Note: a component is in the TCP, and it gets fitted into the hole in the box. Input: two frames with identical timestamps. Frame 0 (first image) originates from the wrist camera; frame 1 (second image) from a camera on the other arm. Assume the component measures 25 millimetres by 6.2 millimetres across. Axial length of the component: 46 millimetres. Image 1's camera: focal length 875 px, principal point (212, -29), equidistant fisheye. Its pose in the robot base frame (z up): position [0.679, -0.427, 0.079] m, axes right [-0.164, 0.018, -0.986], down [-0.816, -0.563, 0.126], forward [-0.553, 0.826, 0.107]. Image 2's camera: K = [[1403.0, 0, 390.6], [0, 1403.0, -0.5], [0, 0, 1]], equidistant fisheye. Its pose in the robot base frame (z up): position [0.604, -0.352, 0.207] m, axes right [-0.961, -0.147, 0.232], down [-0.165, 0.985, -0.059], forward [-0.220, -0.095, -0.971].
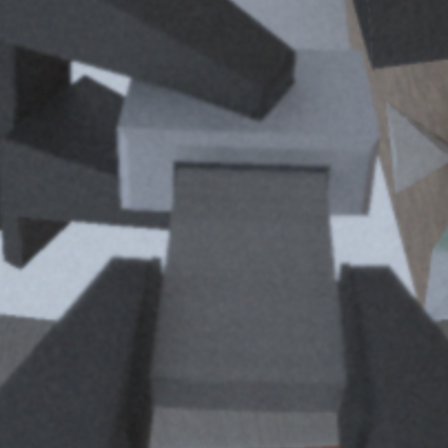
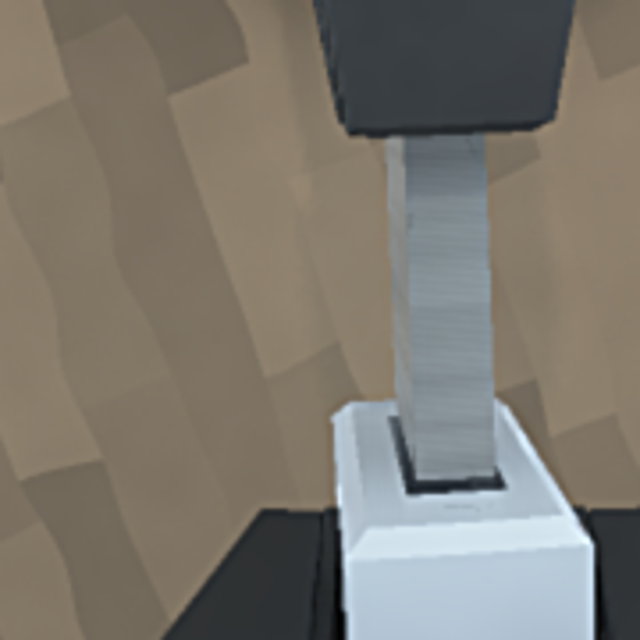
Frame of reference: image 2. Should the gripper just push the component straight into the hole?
Yes. It's lined up and straight, so guide it straight in.

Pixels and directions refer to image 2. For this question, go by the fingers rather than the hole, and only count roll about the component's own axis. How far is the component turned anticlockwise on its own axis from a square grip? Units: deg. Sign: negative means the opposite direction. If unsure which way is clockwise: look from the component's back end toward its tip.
0
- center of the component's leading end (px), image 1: (250, 184)
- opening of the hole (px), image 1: (250, 181)
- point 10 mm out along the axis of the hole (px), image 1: (250, 219)
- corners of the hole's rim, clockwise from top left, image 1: (172, 160), (330, 165), (326, 201), (173, 196)
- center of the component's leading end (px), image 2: (441, 440)
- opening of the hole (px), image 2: (441, 449)
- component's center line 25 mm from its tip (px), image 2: (430, 152)
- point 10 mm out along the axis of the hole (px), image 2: (437, 336)
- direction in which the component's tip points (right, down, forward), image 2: [0.04, 1.00, -0.06]
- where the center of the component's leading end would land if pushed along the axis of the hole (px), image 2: (441, 449)
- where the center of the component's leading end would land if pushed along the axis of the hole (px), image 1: (250, 181)

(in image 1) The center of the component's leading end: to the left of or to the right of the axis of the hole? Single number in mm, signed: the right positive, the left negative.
0.0

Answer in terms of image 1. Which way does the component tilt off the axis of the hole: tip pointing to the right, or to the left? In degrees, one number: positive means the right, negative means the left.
0
